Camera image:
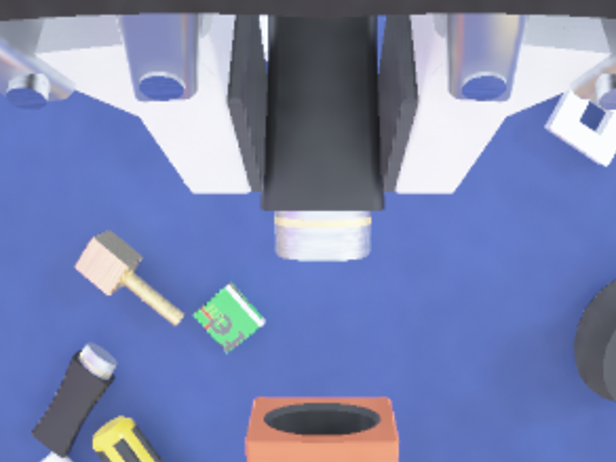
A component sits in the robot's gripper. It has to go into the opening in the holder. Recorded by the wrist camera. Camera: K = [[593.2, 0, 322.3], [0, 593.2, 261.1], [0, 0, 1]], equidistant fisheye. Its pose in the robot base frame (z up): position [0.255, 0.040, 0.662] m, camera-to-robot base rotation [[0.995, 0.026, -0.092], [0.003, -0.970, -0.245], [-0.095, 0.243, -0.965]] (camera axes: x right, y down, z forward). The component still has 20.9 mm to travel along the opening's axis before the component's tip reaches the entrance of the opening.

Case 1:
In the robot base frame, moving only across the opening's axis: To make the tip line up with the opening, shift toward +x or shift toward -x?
+x
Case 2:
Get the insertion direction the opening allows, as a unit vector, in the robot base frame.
[0.00, -1.00, -0.03]
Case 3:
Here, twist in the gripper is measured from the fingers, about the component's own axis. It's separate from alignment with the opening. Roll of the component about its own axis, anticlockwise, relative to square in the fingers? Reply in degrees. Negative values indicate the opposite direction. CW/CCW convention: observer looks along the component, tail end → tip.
0
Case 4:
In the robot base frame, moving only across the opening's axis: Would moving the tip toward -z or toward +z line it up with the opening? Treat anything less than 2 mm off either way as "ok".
+z
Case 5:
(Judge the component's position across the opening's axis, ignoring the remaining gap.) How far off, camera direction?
15.9 mm too far from the camera.
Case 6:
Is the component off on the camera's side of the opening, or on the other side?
the other side
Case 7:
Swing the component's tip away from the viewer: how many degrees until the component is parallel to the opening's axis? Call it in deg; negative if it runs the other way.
0
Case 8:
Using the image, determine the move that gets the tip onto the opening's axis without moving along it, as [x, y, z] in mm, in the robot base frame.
[1.4, -0.5, 15.8]
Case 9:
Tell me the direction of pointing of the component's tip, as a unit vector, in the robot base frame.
[0.00, -1.00, -0.03]
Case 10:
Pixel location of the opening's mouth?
(322, 418)
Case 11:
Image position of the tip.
(322, 254)
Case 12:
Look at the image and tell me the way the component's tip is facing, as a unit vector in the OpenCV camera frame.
[0.00, 0.96, 0.28]
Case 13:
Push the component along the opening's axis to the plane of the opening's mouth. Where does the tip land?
(322, 371)
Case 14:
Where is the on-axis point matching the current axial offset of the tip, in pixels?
(322, 286)
